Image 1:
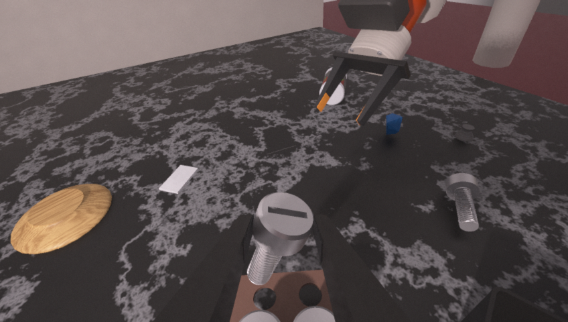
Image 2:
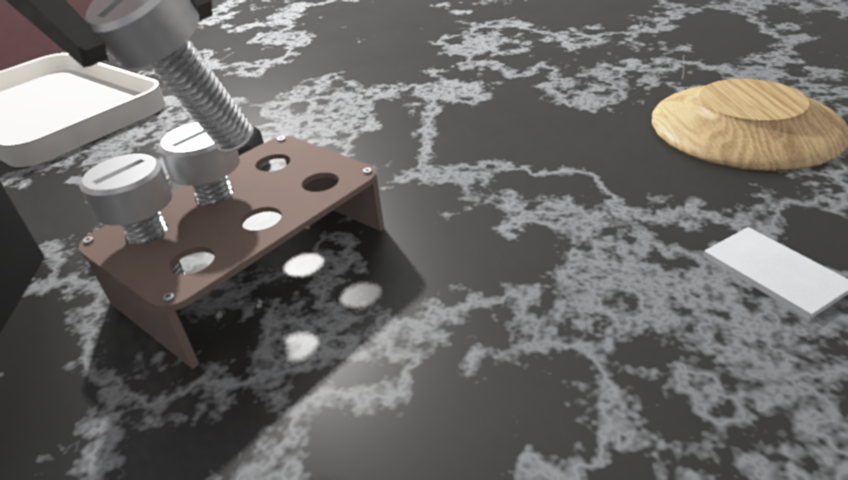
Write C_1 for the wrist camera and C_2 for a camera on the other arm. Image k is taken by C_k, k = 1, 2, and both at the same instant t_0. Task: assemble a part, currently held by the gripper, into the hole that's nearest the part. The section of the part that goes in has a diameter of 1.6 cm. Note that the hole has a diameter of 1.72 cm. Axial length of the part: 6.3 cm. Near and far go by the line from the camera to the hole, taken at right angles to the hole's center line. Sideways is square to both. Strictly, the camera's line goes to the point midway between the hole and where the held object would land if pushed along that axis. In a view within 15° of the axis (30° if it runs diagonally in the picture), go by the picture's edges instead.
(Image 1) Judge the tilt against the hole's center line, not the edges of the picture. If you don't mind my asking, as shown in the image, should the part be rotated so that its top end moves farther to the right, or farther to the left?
Its top end should move 20° farther to the left.
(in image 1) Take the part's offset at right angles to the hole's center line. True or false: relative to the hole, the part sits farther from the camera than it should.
False
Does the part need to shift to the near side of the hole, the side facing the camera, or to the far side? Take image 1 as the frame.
far
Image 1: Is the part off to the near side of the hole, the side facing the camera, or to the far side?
near
